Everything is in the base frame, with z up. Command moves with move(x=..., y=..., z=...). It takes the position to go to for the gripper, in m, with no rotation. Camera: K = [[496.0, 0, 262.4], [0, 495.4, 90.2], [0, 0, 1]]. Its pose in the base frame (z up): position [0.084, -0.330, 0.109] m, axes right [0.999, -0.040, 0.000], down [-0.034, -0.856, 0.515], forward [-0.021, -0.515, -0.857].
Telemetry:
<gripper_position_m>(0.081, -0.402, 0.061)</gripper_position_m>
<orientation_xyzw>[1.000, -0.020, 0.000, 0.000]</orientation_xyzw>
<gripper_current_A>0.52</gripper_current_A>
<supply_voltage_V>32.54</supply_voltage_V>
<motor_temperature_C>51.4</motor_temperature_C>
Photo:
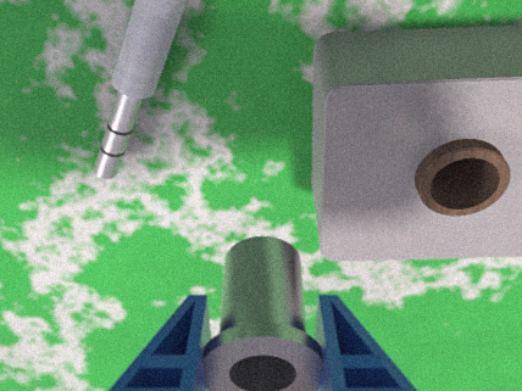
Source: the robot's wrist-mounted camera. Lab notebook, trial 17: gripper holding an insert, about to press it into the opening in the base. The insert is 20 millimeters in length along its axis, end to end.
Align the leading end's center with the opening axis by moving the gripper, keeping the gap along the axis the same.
move(x=0.124, y=-0.405, z=0.061)
